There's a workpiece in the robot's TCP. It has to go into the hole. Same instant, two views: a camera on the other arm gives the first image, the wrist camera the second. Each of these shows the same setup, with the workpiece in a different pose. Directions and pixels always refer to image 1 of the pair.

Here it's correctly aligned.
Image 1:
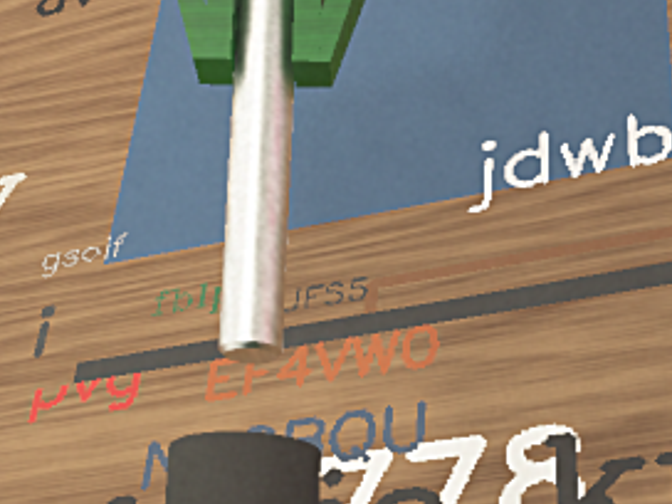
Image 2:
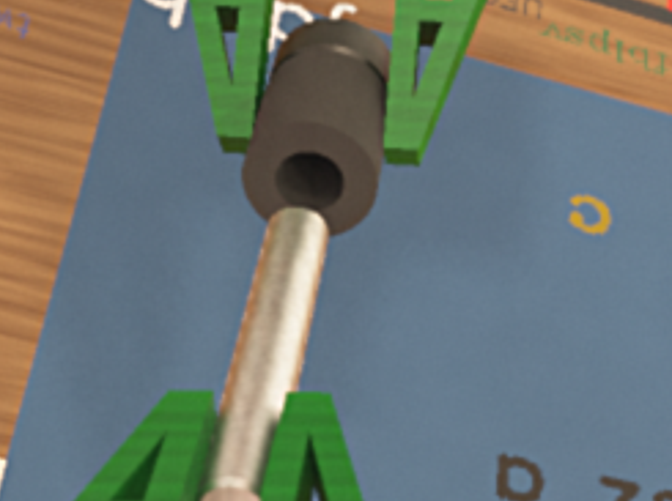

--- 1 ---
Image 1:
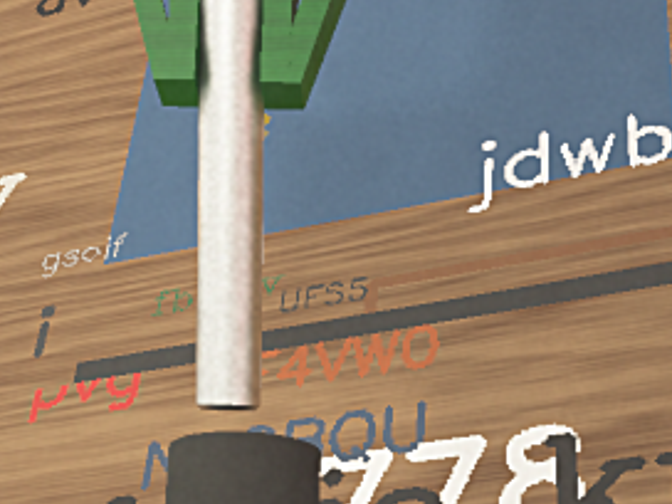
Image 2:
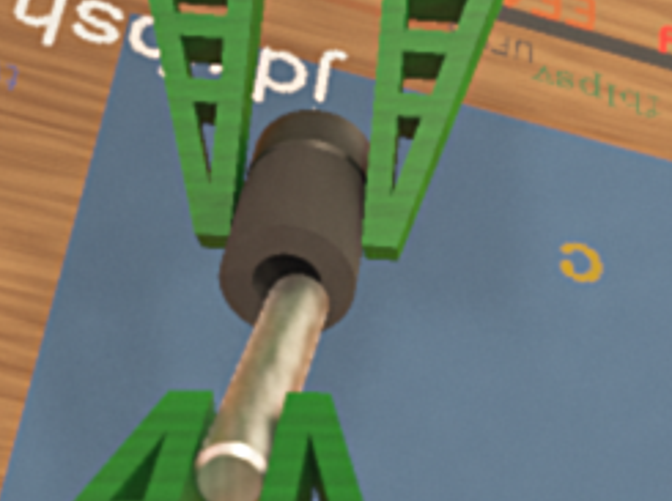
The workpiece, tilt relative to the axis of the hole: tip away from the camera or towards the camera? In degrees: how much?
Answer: 15° away

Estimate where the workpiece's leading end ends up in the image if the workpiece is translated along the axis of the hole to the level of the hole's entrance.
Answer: [226, 449]

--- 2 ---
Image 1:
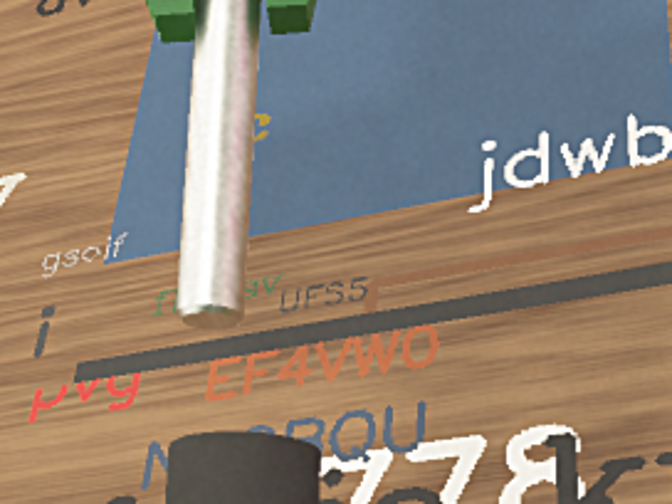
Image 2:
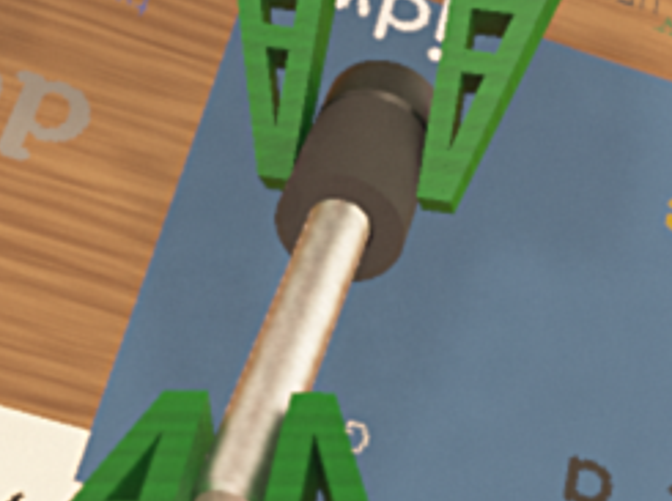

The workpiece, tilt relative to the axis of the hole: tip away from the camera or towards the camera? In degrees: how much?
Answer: 0°

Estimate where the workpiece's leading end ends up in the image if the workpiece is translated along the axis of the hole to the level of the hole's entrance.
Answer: [203, 427]

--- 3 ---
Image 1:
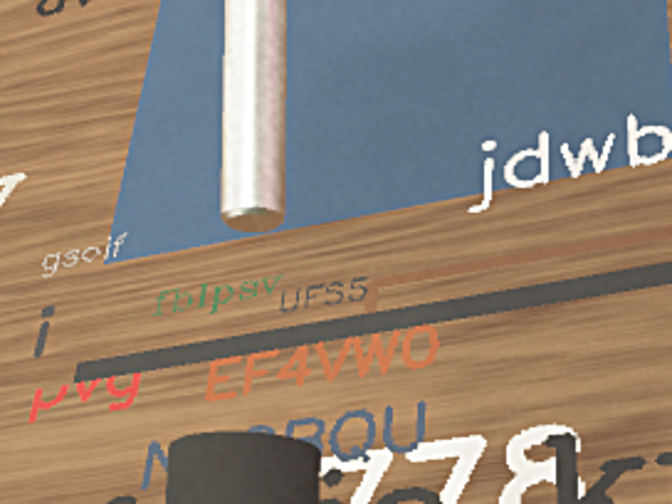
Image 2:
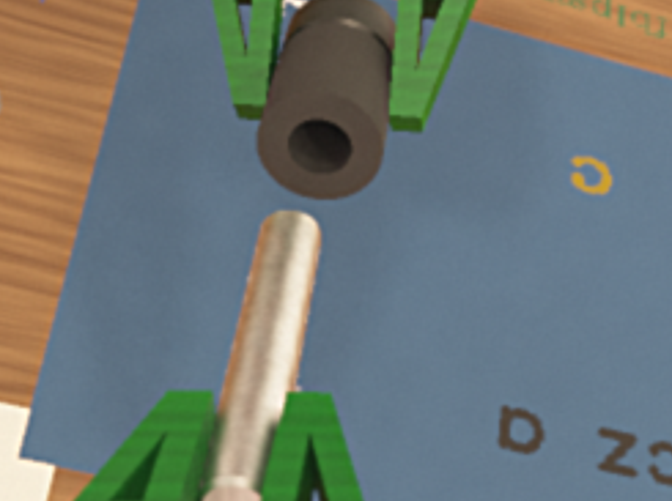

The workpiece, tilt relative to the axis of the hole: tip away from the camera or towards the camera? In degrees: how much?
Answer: 2° away

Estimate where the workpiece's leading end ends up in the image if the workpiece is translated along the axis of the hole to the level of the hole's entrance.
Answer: [241, 441]

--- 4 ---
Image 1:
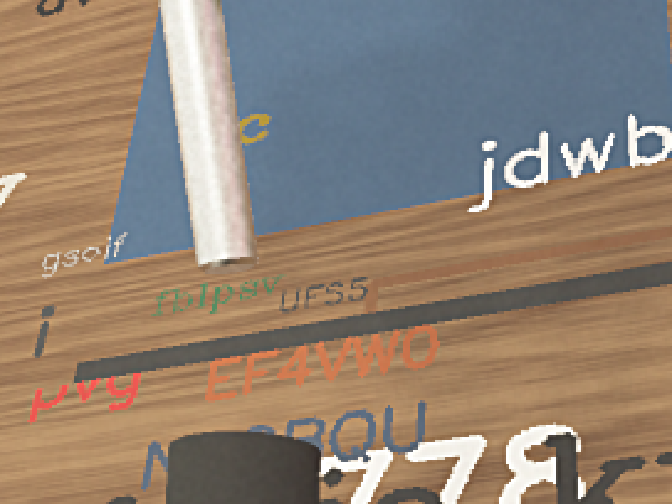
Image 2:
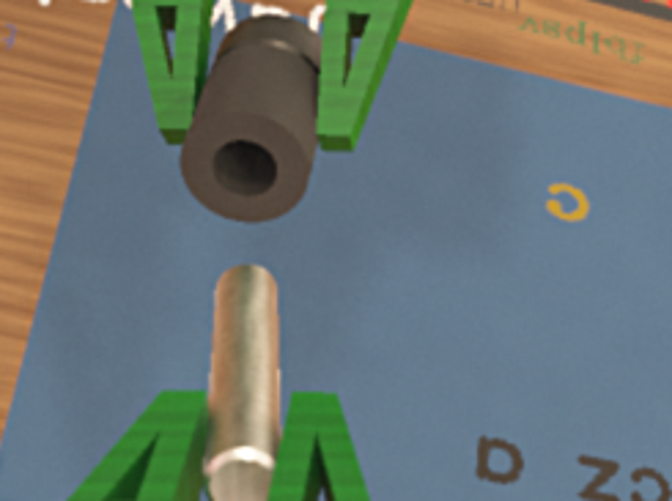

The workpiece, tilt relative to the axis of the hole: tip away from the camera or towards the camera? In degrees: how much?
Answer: 11° away

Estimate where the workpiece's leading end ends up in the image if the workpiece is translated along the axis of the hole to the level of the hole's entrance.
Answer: [218, 457]

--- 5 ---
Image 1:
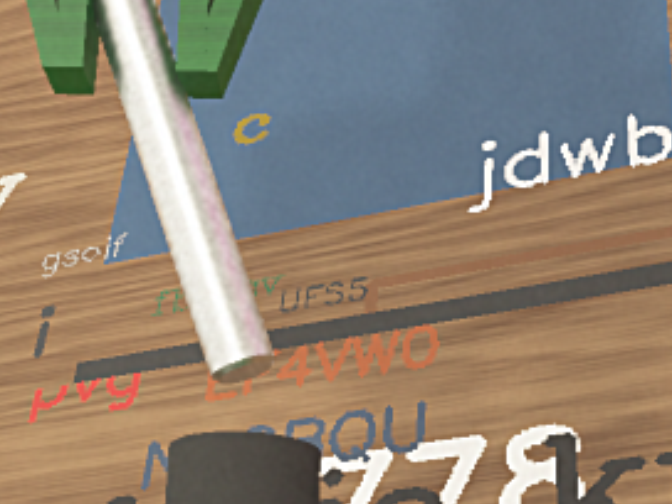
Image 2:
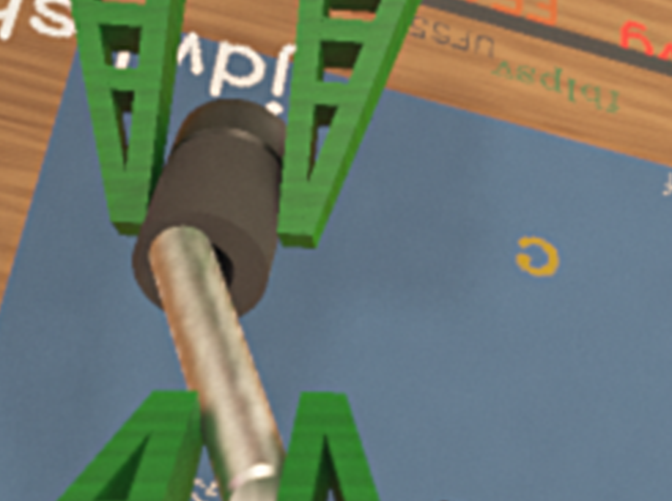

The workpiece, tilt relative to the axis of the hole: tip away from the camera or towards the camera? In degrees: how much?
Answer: 0°

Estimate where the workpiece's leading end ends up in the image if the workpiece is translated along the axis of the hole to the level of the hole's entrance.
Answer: [242, 433]
